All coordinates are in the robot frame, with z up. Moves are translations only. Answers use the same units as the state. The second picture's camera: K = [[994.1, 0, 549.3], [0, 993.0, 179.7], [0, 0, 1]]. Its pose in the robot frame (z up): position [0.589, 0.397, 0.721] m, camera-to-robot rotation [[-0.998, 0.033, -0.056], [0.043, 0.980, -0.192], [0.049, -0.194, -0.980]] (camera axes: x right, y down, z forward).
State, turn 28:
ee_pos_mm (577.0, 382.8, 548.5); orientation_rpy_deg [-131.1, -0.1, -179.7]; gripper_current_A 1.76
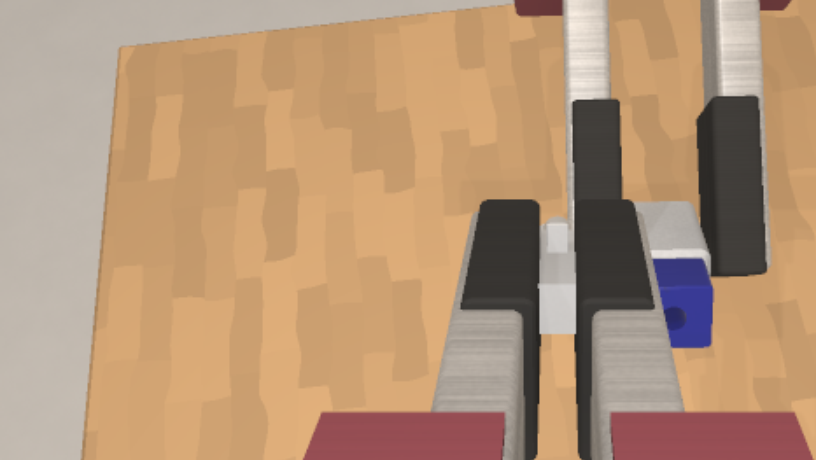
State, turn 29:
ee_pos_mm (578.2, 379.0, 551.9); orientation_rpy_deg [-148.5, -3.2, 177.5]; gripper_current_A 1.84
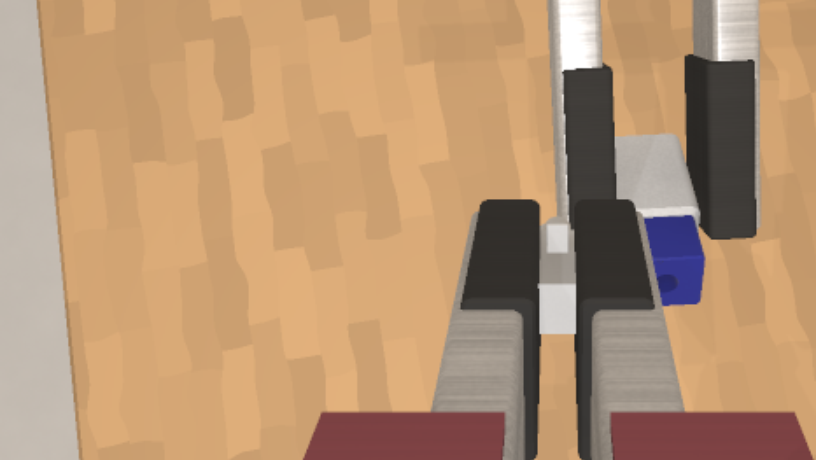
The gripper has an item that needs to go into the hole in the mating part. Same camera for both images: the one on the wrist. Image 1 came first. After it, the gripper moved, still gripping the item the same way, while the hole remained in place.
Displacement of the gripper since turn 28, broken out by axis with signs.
(1.2, -3.8, 3.4)
